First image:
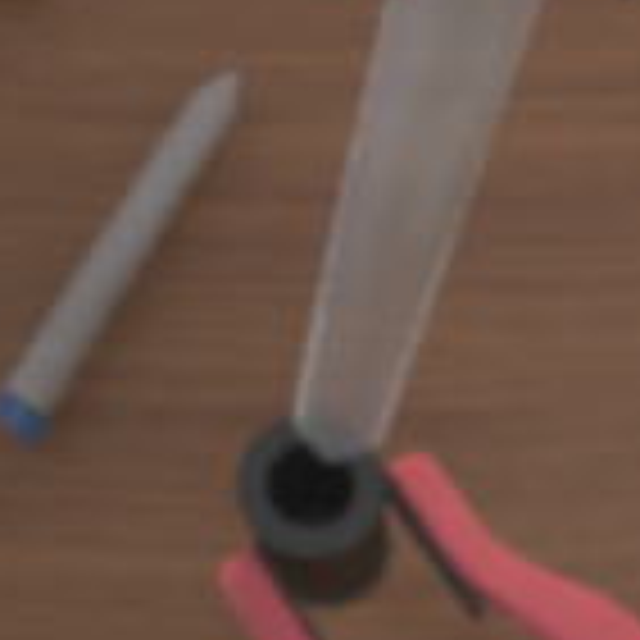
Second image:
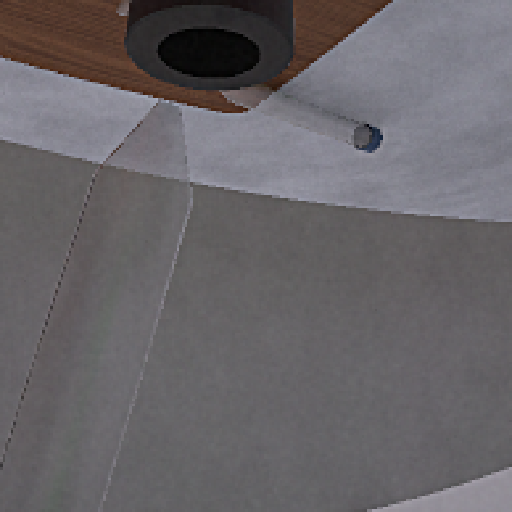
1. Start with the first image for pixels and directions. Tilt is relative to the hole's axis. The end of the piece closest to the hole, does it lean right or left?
It leans left.

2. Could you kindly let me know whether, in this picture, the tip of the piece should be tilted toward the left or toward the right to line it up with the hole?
The tip should be tilted toward the right.

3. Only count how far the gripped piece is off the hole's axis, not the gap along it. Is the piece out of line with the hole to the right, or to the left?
right

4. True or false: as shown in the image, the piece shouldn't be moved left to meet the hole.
False

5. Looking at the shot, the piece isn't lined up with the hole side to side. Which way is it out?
Right

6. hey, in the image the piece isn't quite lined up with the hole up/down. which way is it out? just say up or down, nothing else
up

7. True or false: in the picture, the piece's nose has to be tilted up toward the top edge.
True
